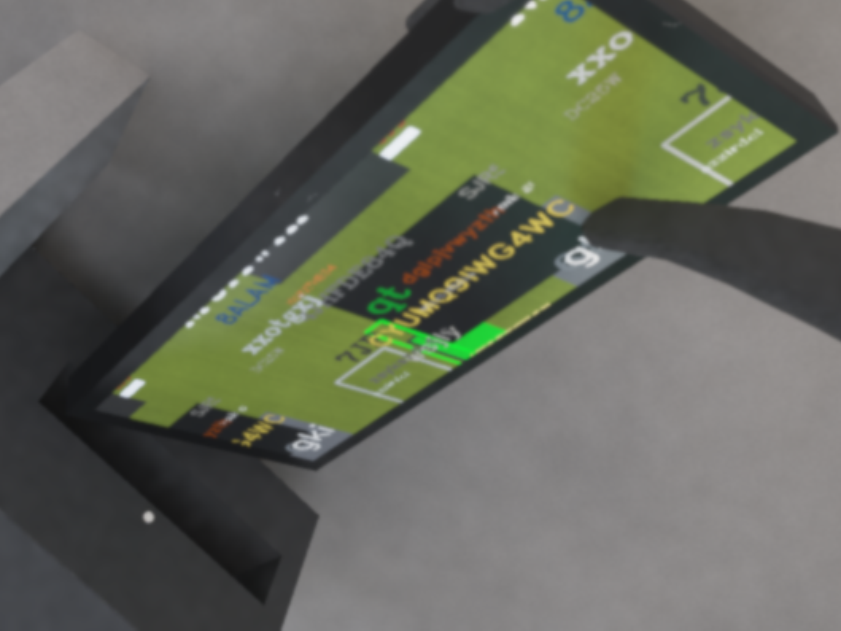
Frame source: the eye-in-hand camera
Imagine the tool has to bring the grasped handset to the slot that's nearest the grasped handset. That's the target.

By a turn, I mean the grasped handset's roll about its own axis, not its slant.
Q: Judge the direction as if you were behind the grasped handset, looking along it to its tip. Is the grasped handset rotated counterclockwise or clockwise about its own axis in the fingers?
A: Counterclockwise
